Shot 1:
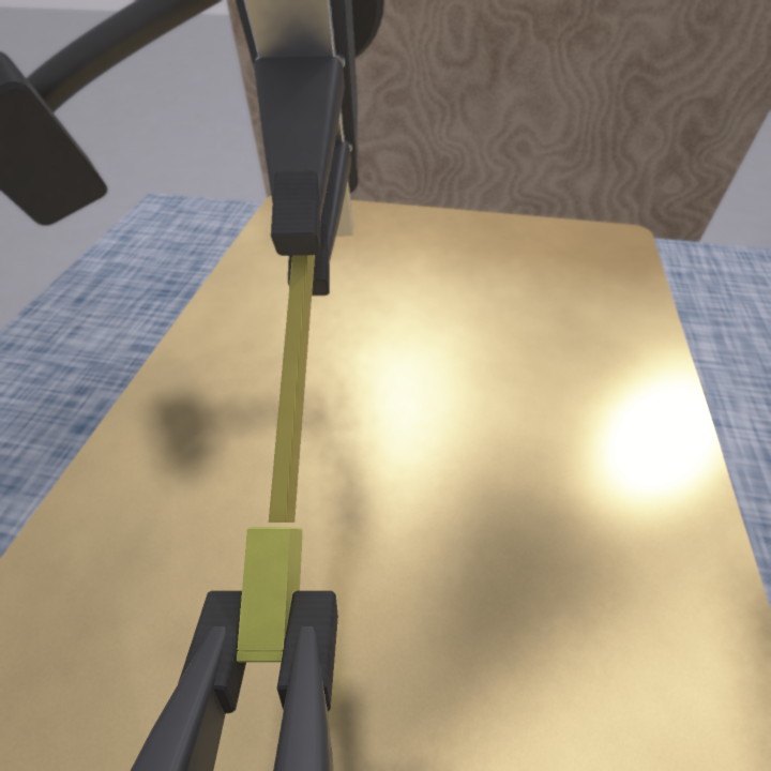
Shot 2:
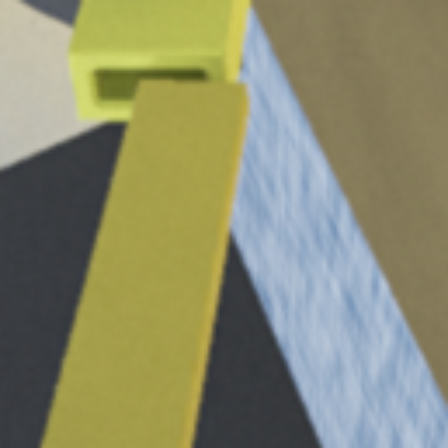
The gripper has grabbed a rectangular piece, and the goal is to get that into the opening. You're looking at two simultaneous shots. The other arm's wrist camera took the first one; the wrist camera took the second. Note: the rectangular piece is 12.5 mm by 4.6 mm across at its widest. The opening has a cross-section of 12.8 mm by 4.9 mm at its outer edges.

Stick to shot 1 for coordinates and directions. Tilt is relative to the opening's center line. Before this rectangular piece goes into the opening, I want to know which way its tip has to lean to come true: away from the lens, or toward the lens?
Toward the lens
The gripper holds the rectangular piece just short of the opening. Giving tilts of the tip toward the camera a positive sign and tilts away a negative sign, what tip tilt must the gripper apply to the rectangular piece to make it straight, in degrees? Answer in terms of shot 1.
+2°
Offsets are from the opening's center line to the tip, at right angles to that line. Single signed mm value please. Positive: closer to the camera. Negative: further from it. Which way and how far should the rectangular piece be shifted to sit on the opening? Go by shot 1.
5.2
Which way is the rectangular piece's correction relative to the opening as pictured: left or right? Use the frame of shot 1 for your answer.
Left
